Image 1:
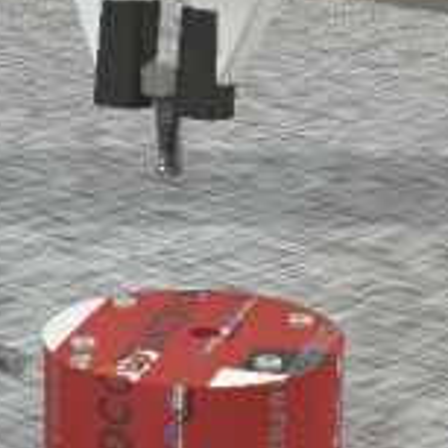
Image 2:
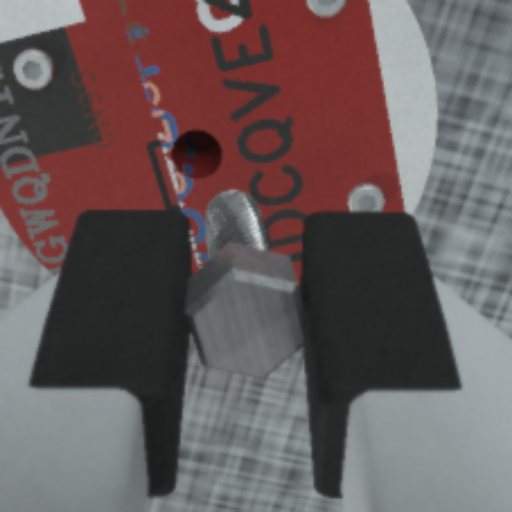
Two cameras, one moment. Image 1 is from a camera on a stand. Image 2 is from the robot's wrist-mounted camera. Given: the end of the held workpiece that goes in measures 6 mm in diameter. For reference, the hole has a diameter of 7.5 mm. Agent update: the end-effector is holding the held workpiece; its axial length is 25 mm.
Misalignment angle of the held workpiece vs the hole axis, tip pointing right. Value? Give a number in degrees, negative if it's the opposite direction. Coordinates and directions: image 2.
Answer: -4
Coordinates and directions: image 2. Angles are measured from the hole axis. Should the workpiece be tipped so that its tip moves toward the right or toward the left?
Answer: Its tip should move toward the right.
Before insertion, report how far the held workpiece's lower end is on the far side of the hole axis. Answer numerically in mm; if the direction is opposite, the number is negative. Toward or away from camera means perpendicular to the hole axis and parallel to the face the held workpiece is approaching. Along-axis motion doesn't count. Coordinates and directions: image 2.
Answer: -6
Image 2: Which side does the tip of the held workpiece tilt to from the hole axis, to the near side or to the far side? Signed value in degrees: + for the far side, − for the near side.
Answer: 1
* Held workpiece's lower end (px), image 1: x=171, y=175
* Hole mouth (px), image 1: x=204, y=332
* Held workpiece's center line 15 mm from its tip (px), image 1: x=167, y=108
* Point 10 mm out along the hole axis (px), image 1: x=205, y=289
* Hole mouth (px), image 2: x=196, y=154
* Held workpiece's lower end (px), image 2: x=232, y=215
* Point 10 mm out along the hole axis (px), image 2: x=192, y=178
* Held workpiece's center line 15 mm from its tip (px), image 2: x=241, y=277
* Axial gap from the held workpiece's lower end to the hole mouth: 37 mm
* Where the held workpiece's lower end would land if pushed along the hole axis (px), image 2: x=237, y=117
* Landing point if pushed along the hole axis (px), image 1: x=169, y=334
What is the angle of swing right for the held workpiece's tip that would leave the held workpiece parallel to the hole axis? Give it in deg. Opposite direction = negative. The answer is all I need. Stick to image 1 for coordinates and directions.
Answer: -4
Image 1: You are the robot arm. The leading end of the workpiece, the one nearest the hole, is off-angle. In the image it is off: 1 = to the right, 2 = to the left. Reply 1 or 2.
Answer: 1
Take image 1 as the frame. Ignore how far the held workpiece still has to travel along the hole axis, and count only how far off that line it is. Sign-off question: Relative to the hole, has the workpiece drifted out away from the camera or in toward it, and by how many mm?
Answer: In toward the camera, 2 mm
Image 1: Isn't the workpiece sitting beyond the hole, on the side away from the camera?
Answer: No
